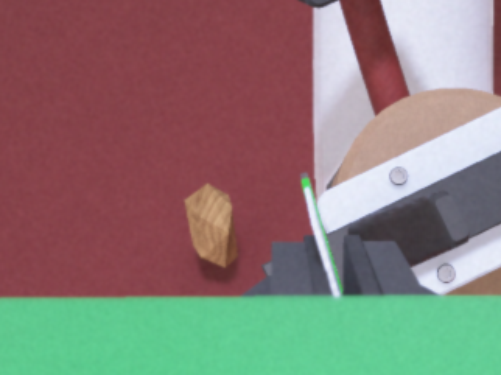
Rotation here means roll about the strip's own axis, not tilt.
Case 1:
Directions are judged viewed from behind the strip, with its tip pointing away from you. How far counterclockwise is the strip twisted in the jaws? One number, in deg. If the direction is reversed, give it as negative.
17
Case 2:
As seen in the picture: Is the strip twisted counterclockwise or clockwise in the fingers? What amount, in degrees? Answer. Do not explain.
17° counterclockwise
